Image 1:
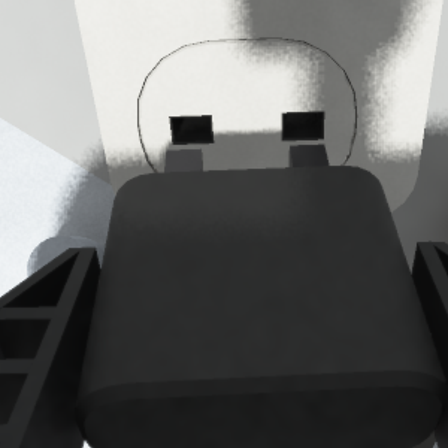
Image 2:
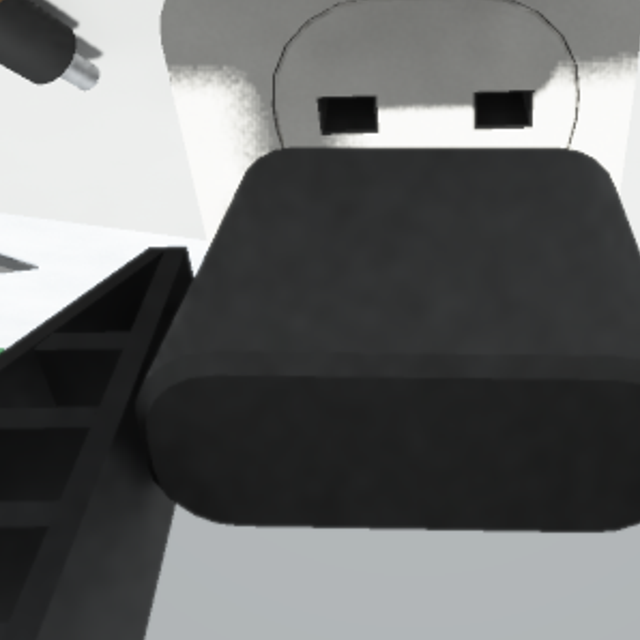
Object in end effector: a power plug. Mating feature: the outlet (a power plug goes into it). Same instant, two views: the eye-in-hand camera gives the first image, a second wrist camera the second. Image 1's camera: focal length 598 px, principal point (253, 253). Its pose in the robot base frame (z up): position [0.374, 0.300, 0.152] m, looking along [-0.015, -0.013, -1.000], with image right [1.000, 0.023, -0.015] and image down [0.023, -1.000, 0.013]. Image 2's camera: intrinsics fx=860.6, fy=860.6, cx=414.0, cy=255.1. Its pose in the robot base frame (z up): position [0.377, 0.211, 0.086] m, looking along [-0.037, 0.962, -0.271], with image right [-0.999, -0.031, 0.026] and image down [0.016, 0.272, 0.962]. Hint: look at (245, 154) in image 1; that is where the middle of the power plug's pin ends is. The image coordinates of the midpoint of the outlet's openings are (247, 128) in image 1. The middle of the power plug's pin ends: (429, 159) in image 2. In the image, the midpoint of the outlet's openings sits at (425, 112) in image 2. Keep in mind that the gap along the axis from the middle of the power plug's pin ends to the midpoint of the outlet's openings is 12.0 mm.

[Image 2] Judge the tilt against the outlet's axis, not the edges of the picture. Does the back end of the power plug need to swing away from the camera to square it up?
Yes
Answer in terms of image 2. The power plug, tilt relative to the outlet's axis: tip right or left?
right
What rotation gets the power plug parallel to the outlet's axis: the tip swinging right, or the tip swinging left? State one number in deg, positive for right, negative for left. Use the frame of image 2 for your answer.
-2
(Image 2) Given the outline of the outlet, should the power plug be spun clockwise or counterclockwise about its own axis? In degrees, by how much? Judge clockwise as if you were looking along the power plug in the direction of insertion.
counterclockwise, 1°
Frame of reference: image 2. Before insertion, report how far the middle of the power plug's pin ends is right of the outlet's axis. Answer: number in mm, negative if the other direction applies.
0
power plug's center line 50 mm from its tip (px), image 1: (261, 392)
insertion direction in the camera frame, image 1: [-0.01, -0.59, 0.81]
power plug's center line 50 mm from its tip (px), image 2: (416, 414)
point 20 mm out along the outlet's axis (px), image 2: (428, 193)
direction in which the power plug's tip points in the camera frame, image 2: [0.04, -0.51, 0.86]
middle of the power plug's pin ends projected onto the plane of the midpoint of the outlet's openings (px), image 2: (427, 114)
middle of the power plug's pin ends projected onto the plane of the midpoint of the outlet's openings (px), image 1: (246, 127)
